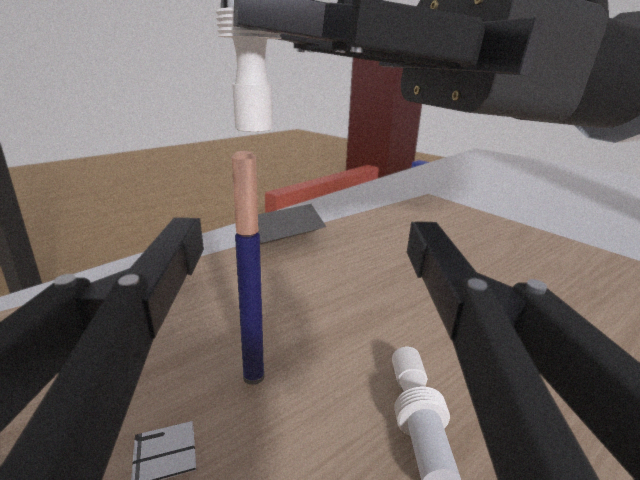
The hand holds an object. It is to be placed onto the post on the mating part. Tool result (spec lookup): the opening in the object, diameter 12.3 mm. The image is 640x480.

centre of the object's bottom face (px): x=254, y=128
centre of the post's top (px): x=243, y=152
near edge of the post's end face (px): x=243, y=154
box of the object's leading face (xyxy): [235, 125, 272, 131]
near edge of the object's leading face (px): x=254, y=131
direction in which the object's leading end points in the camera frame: [-0.02, 0.91, 0.42]
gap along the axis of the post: 11 mm
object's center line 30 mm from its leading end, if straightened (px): x=251, y=57
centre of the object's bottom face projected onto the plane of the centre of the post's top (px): x=255, y=152
